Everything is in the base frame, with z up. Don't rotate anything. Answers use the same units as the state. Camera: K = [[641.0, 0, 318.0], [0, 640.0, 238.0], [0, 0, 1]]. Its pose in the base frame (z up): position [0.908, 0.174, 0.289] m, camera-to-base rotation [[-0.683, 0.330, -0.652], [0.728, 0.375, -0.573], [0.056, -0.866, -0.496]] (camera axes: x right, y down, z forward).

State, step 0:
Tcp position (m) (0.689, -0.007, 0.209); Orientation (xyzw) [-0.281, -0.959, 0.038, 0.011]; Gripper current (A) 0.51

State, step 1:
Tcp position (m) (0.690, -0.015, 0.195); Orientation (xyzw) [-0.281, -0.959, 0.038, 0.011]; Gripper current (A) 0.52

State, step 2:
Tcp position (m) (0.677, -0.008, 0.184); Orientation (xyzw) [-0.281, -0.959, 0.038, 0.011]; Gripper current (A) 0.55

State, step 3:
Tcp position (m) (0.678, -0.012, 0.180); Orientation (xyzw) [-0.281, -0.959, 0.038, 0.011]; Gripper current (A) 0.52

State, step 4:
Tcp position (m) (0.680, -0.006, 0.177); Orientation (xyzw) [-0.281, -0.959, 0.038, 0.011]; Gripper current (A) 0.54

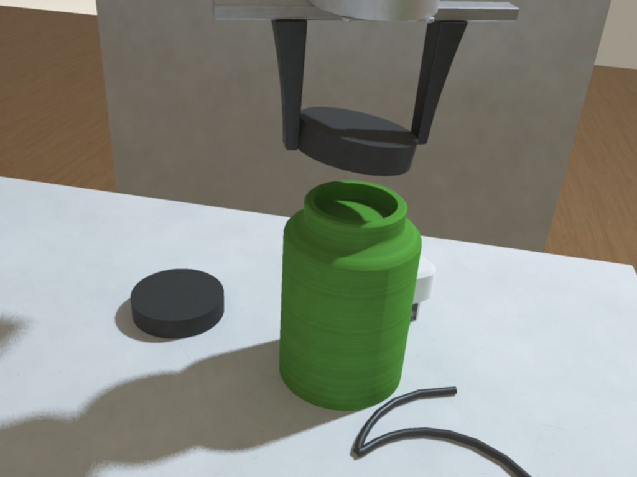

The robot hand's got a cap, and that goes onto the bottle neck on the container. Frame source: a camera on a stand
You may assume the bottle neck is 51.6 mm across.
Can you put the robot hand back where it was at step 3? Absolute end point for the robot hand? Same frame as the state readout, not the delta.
(0.678, -0.012, 0.180)
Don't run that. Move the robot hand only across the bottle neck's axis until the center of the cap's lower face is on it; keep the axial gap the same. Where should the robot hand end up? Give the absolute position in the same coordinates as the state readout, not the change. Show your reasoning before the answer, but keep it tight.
Now at (0.680, -0.006, 0.177)
Move by (-0.001, 0.004, 0.000)
x: 0.680 - 0.001 = 0.679
y: -0.006 + 0.004 = -0.002
z: 0.177 + 0.000 = 0.177
Answer: (0.679, -0.002, 0.177)
